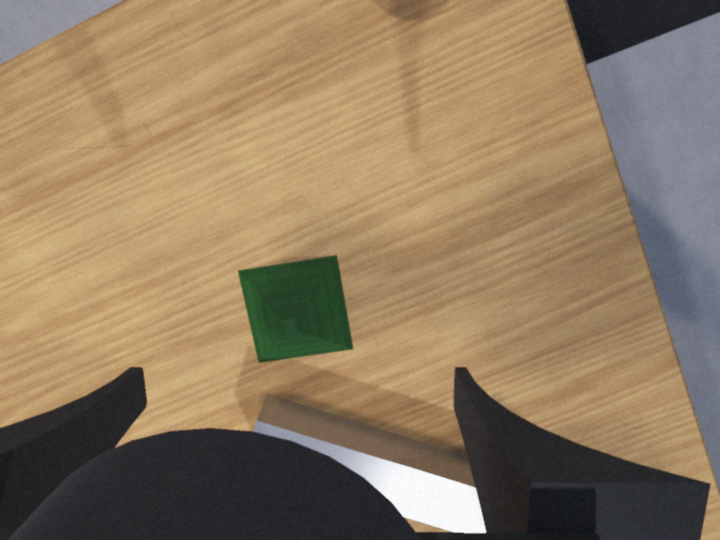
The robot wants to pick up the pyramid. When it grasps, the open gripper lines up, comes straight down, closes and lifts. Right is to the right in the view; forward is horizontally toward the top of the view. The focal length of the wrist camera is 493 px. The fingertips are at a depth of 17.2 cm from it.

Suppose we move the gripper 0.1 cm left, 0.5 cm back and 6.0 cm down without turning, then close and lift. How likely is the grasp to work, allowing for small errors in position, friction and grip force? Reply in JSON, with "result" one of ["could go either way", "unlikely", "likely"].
{"result": "unlikely"}

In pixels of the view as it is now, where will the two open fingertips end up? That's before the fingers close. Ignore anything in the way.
(200, 336) and (430, 336)

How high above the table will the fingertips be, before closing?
1.0 cm
